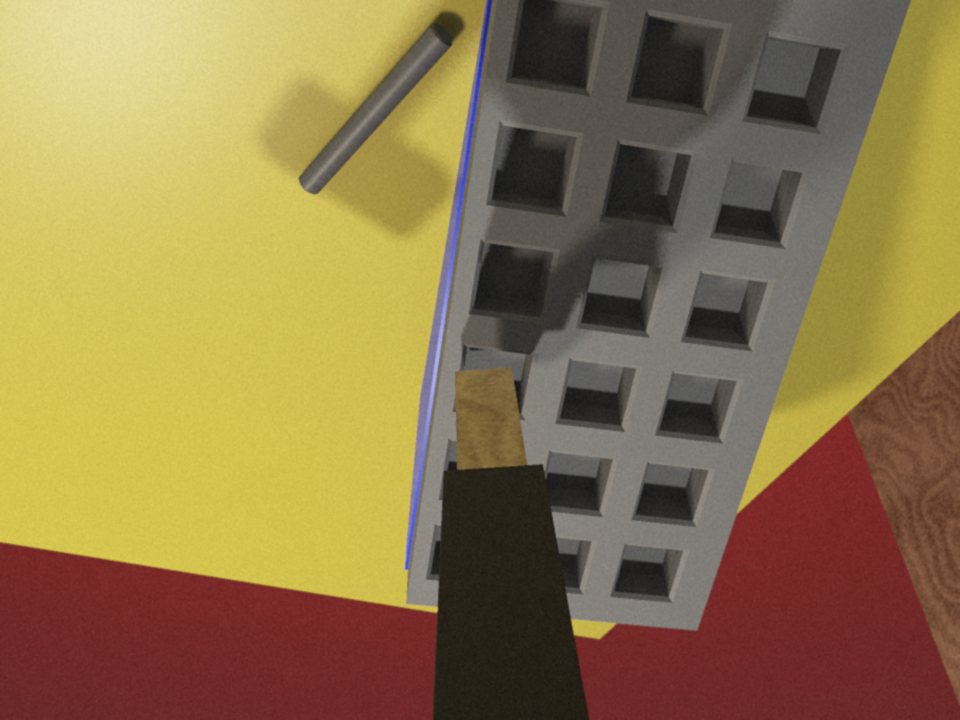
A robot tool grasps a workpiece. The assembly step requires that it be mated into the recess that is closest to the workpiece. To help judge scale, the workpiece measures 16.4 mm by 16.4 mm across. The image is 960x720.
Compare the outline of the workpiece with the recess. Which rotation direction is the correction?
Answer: Clockwise
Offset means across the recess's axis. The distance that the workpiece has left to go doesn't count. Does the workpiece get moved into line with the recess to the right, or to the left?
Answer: right
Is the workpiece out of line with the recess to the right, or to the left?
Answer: left
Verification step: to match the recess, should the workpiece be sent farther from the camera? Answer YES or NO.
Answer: YES
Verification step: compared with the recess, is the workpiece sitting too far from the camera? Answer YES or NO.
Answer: NO
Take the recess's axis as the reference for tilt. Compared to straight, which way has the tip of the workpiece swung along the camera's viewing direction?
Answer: Toward the camera
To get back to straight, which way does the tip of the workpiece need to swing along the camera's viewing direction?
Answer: Away from the camera
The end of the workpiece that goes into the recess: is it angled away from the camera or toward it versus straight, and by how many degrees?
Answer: Toward the camera, 3°
